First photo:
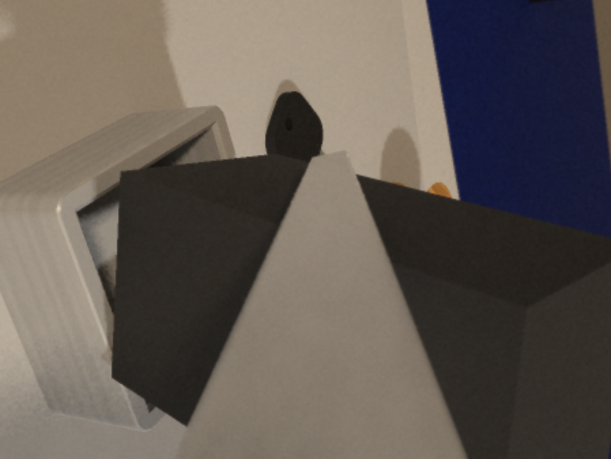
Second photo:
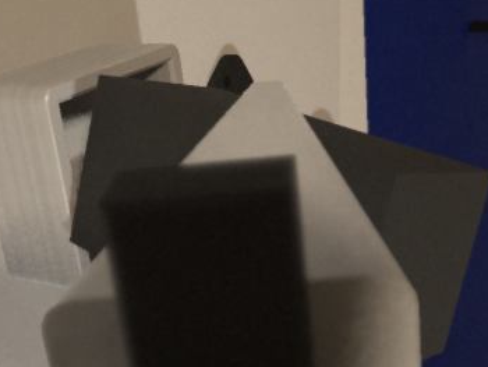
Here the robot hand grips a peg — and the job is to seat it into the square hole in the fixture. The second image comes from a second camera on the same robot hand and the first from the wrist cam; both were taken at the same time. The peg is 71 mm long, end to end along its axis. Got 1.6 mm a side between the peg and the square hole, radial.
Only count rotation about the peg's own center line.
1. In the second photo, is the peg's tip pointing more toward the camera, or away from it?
Away
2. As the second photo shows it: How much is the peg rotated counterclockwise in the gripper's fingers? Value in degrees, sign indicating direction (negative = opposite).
-19
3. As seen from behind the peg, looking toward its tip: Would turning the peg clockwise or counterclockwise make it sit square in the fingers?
Counterclockwise
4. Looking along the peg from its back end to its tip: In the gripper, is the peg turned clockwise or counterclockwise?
Clockwise
